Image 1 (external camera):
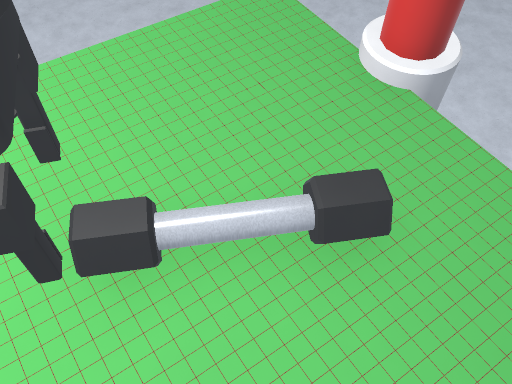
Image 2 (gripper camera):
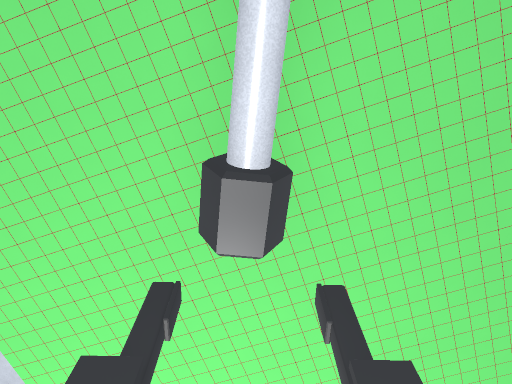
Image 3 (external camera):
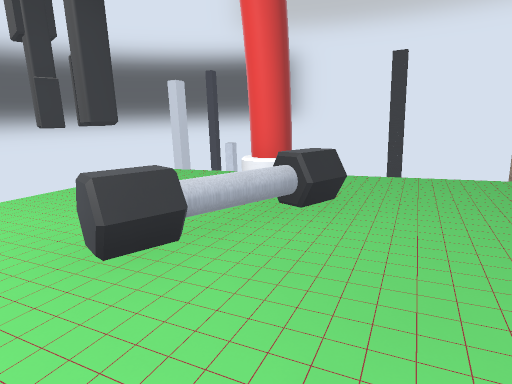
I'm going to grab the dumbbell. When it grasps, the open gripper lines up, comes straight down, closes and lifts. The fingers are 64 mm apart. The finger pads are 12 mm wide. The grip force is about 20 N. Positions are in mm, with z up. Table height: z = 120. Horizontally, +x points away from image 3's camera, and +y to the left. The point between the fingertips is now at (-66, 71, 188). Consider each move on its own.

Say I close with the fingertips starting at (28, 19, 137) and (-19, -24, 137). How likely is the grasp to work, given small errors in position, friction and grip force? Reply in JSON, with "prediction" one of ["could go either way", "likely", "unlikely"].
{"prediction": "likely"}

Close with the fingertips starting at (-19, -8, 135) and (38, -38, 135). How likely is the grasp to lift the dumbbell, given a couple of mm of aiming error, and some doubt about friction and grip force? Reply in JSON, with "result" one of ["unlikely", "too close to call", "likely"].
{"result": "unlikely"}

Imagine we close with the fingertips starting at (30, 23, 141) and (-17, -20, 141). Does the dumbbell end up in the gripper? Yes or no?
Yes

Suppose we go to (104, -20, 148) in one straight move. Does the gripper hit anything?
Yes.

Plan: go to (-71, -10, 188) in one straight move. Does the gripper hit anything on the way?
No.

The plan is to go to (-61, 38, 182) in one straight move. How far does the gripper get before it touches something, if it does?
All the way
